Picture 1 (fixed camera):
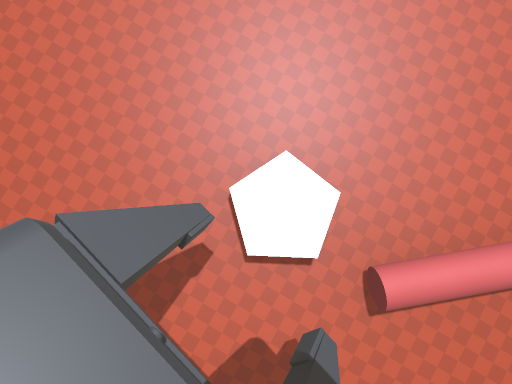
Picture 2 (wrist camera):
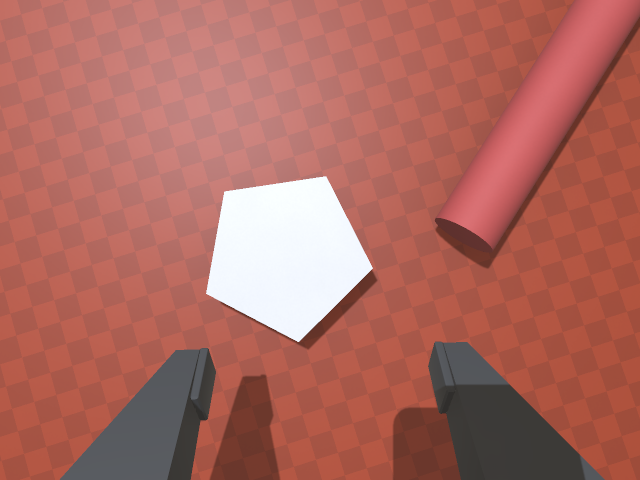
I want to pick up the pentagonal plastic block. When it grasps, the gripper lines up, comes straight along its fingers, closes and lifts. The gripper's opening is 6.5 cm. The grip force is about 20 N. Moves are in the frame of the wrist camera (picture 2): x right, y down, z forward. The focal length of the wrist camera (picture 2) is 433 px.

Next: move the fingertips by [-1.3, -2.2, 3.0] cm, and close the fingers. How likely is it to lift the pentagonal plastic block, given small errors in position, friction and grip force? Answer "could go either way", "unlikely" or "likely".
unlikely

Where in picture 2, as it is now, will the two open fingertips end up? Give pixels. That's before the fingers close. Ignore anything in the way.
[197, 277] and [375, 272]

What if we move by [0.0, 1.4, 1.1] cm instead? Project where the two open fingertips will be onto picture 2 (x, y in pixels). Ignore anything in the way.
[221, 393] and [422, 387]

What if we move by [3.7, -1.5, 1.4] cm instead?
[335, 302] and [532, 296]
